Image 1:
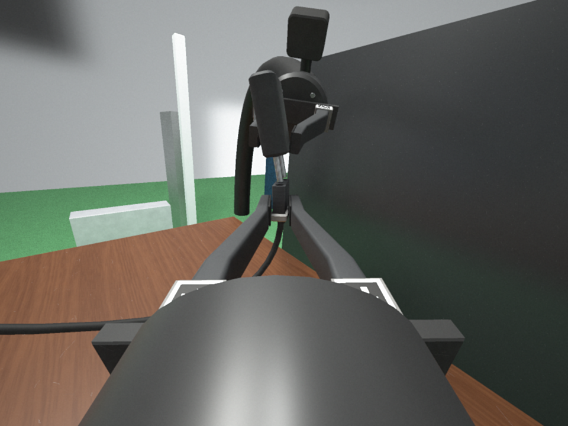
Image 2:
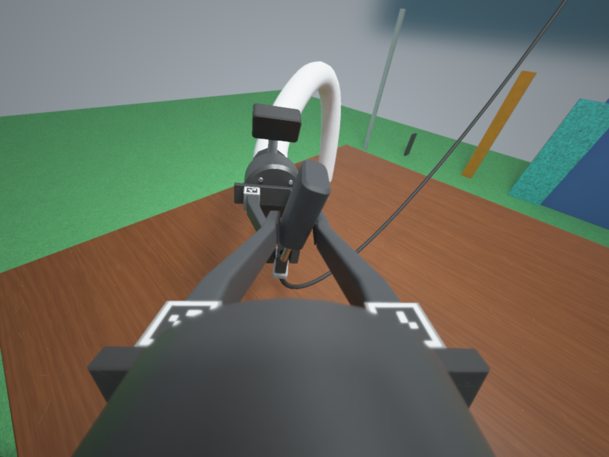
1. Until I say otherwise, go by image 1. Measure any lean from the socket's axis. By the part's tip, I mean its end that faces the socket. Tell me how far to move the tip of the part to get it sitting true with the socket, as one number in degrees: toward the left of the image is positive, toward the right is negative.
9.9°
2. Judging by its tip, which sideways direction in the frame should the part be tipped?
Left
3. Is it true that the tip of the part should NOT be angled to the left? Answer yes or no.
no
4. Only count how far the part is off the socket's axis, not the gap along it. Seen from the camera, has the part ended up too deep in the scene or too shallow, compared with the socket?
Too deep
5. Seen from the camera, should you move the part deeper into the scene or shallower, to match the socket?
Shallower
